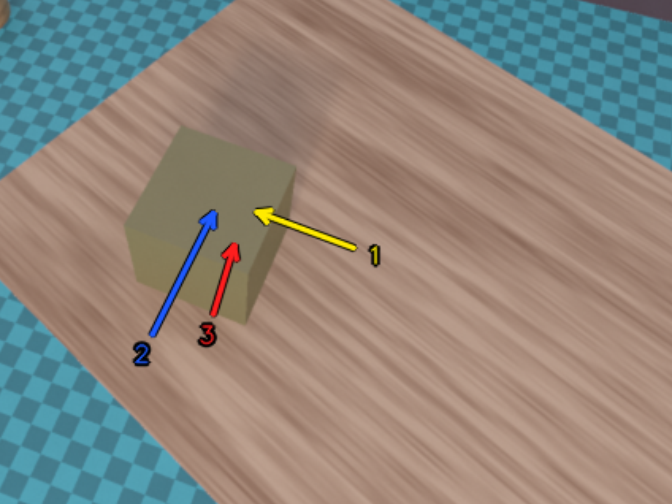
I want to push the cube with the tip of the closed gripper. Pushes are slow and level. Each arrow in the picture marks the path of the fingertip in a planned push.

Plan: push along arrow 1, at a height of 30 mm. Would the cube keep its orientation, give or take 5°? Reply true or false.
false
